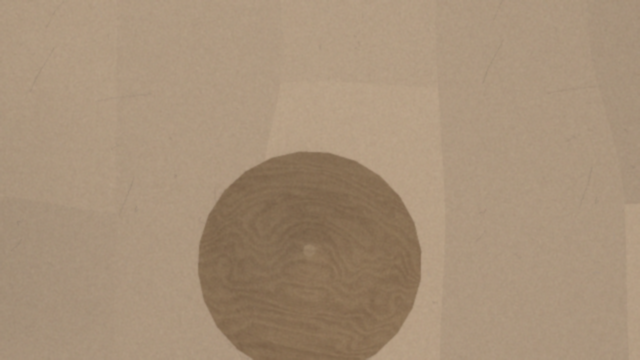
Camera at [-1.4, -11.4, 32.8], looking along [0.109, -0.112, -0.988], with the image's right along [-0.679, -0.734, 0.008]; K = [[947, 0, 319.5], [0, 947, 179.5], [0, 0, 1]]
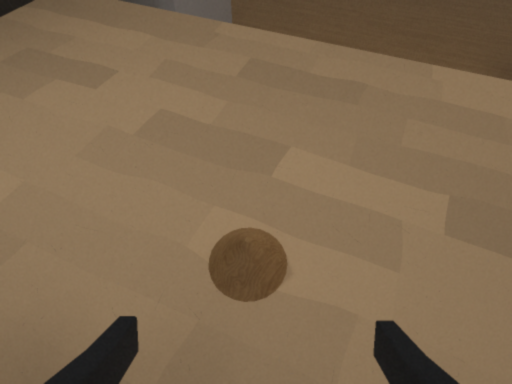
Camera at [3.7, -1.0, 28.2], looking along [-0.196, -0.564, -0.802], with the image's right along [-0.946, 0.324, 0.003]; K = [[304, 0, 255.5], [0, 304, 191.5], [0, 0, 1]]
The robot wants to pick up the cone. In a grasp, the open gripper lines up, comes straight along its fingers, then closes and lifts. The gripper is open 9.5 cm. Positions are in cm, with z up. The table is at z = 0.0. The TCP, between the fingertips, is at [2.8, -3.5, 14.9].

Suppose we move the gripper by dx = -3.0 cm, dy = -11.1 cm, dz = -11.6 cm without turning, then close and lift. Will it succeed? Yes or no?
No

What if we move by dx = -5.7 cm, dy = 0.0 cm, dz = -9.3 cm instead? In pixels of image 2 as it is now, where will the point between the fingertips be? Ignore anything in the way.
[334, 336]

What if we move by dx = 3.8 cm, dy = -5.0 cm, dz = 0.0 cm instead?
[144, 256]

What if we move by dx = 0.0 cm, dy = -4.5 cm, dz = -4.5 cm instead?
[231, 276]

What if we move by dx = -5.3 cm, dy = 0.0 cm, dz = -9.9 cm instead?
[327, 340]

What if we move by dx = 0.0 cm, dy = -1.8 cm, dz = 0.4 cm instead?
[241, 289]

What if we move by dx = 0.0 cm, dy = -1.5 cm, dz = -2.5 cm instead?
[246, 316]

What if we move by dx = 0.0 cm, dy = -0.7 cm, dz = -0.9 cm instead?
[250, 325]

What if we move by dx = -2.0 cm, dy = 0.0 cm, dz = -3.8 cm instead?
[291, 339]
